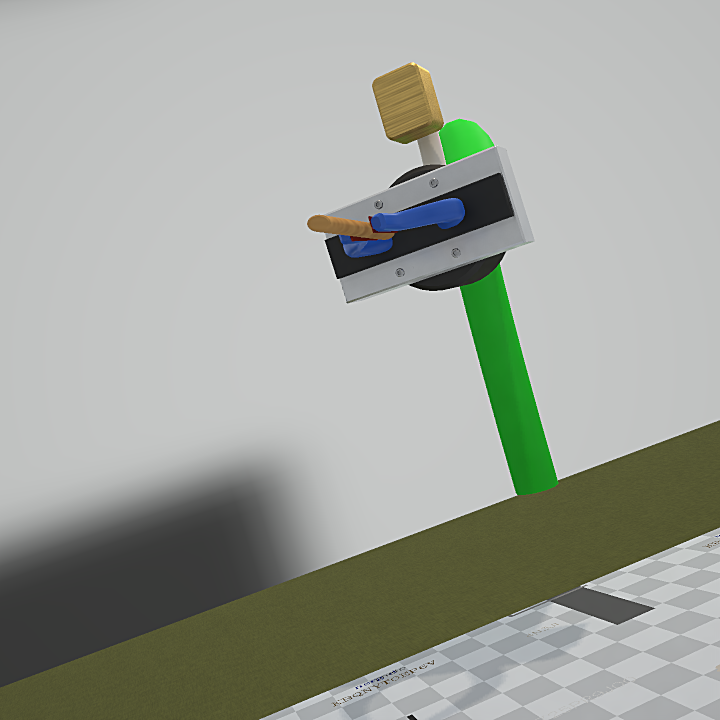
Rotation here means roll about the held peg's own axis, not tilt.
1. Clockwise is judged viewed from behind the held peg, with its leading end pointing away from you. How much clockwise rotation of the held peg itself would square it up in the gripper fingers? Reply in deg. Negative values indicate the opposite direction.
19

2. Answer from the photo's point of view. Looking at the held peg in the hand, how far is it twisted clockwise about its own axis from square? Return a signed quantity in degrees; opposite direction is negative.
19
